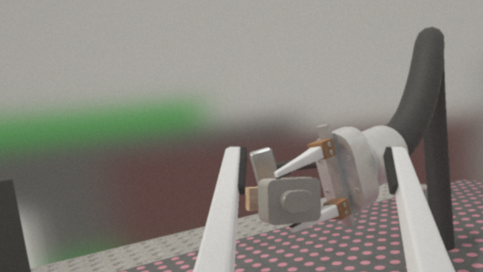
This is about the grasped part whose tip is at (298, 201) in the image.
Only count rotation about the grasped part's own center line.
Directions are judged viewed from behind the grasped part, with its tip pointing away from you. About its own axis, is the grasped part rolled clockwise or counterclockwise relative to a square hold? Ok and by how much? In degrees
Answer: counterclockwise, 15.2°

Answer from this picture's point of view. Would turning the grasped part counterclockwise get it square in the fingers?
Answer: yes
